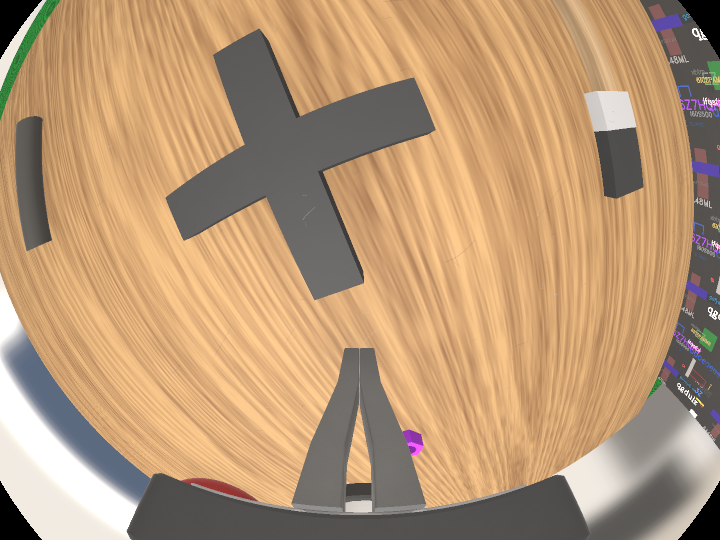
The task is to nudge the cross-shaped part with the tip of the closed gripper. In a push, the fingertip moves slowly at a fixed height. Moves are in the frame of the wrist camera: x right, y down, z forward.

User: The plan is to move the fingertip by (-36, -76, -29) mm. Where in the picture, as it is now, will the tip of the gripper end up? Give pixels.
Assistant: (283, 221)

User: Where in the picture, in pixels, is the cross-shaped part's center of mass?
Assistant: (284, 157)

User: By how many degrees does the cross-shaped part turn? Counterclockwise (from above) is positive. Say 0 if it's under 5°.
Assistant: -12
